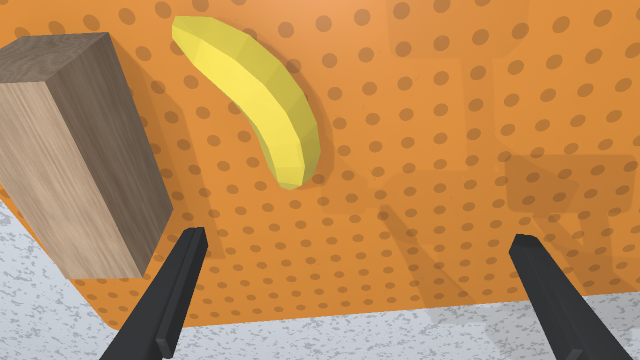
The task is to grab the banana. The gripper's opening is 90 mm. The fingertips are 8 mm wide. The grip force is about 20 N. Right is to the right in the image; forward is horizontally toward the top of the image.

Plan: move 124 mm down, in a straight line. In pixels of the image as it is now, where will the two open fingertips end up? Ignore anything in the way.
[262, 68] and [431, 71]

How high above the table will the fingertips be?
7 mm

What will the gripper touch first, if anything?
The banana
